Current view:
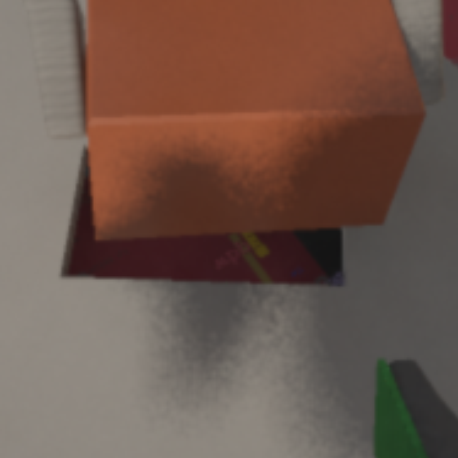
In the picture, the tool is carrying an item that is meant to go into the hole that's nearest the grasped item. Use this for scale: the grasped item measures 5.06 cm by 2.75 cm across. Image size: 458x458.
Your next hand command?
Tilt the item's top 6 degrees to the left, pivoting on its bottom. Turn it 8 degrees clockwise, as seen from its top. Shift the item 5.5 mm to the left and 2.2 mm toward the viewer. Then guide it straight in.
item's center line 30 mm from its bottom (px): (248, 62)
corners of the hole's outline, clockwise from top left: (83, 144), (342, 151), (346, 286), (59, 277)
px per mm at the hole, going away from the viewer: 4.5
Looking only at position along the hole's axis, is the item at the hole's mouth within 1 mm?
no
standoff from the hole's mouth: 10.9 mm
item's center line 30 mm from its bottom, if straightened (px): (231, 67)
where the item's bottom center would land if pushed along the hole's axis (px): (235, 199)
